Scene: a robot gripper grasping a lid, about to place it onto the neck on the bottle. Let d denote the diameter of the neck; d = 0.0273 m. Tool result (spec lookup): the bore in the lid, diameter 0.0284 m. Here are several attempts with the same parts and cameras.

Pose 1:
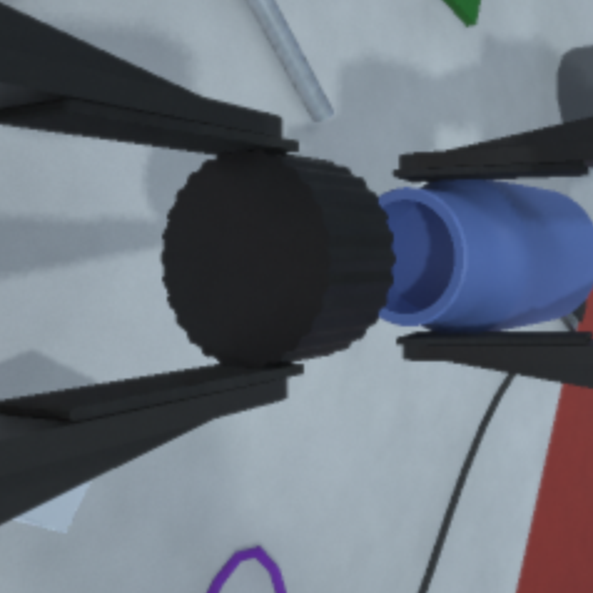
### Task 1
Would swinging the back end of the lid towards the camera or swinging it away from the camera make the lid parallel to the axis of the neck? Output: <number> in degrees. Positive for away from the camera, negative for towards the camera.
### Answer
0
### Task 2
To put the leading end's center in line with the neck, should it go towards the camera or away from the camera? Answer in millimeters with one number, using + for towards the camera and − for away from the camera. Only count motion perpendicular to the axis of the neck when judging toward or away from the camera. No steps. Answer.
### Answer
0.0
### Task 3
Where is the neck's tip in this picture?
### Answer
(404, 257)
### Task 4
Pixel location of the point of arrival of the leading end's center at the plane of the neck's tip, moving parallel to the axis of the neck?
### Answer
(404, 257)

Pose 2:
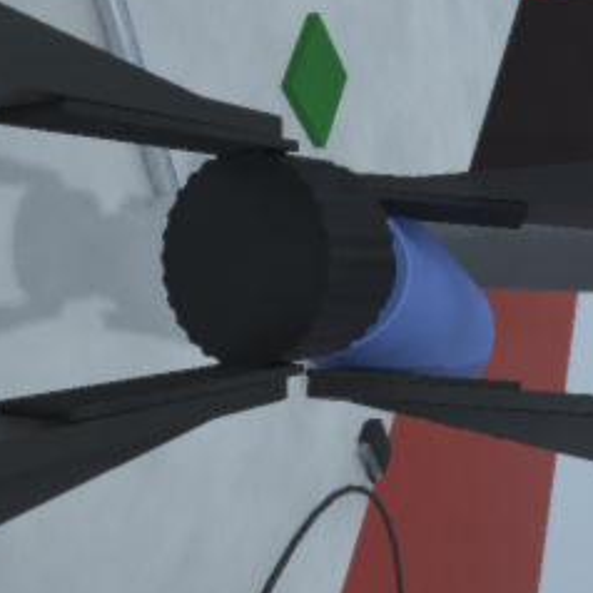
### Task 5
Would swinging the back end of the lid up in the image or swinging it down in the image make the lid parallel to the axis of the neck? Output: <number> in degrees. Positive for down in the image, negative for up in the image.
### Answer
-13
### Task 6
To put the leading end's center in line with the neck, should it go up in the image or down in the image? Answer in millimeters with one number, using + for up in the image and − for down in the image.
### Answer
0.0
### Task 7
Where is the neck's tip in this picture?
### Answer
(335, 273)
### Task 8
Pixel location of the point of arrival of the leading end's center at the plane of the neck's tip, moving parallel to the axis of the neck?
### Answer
(335, 273)

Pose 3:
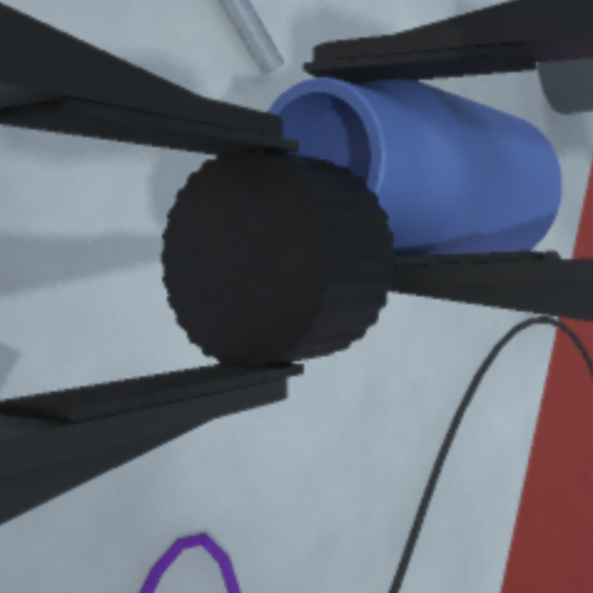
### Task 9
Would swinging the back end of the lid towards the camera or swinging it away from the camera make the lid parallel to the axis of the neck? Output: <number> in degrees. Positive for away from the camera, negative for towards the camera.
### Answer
0
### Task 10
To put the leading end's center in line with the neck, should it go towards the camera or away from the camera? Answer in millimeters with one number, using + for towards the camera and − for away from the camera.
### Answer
-1.4
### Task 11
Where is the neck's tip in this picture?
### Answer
(314, 160)
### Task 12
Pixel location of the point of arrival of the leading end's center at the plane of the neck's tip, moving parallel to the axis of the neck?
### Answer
(314, 258)
